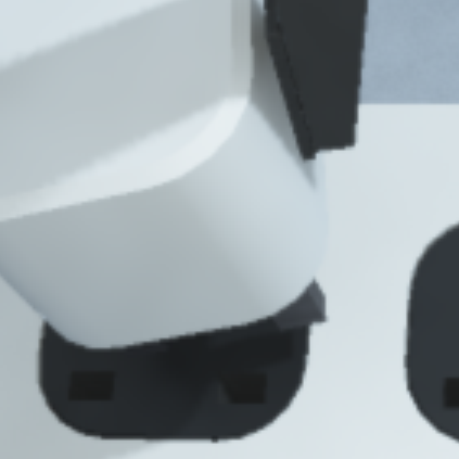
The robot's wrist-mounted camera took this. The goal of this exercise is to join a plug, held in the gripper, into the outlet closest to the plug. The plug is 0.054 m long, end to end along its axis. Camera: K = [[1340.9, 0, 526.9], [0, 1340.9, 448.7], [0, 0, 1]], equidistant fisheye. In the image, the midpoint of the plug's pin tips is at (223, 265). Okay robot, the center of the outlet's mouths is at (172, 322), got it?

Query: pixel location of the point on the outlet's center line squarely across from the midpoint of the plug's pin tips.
(163, 309)

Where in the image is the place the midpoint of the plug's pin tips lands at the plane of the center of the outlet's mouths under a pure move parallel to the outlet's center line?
(230, 280)

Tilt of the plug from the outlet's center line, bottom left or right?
right

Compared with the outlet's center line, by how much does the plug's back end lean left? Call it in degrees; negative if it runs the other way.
6

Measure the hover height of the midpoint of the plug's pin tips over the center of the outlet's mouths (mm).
5 mm

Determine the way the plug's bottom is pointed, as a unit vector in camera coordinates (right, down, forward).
[0.10, 0.31, 0.94]

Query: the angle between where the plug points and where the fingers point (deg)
6°

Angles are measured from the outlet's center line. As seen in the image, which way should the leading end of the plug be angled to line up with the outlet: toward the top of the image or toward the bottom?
top

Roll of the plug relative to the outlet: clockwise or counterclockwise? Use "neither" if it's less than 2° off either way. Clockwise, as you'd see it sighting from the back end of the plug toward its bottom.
counterclockwise

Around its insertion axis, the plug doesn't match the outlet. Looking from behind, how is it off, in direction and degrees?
Counter-clockwise by 9°

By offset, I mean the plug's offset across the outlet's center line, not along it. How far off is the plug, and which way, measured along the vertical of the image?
6 mm toward the top

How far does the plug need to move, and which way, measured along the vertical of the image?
6 mm toward the bottom
